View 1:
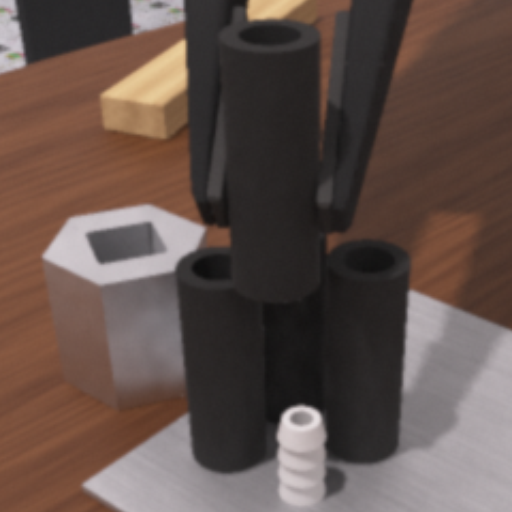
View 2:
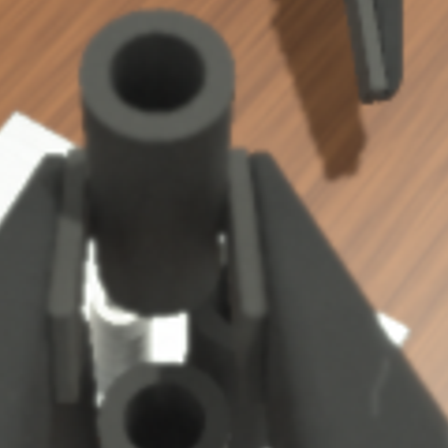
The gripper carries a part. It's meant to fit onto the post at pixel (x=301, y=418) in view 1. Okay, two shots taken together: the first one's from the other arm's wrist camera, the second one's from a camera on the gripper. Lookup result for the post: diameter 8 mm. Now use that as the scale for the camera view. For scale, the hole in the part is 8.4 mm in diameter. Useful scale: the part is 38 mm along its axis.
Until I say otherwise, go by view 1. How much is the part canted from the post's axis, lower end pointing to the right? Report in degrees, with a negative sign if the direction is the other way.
0
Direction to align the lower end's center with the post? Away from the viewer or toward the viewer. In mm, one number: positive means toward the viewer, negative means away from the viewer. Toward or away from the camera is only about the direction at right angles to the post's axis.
6.2
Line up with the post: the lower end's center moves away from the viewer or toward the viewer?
toward
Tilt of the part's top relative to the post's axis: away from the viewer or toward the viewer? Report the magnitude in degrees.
0 degrees
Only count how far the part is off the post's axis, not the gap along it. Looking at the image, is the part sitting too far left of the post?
Yes
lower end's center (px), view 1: (276, 281)
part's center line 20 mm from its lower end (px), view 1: (273, 159)
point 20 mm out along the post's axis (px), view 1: (300, 314)
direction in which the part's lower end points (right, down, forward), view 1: [0.00, 0.79, 0.61]
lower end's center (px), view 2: (157, 263)
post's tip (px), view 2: (120, 299)
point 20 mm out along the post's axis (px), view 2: (116, 225)
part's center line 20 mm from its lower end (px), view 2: (157, 172)
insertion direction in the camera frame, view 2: [-0.02, 0.60, 0.80]
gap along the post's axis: 22.2 mm
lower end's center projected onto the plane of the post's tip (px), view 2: (157, 342)
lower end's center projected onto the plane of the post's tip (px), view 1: (278, 395)
